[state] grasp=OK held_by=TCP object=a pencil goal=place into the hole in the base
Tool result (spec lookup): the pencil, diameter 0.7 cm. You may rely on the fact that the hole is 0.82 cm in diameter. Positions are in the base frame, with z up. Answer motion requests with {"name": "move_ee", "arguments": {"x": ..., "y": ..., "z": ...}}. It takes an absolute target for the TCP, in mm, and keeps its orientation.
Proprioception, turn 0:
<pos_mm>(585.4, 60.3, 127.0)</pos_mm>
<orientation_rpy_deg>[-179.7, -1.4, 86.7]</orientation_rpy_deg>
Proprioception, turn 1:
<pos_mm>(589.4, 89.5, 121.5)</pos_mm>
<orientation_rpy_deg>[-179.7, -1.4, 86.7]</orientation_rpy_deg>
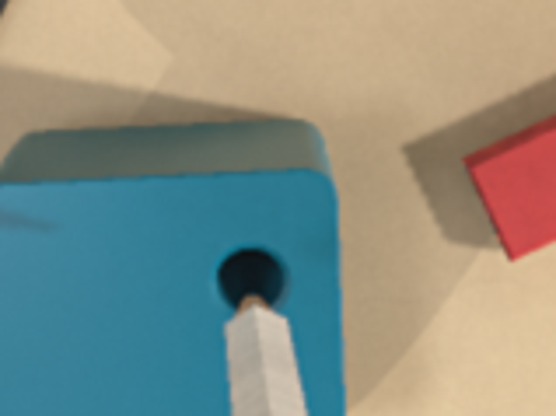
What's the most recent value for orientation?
[-179.7, -1.4, 86.7]

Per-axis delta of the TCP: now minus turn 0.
(4.0, 29.2, -5.5)
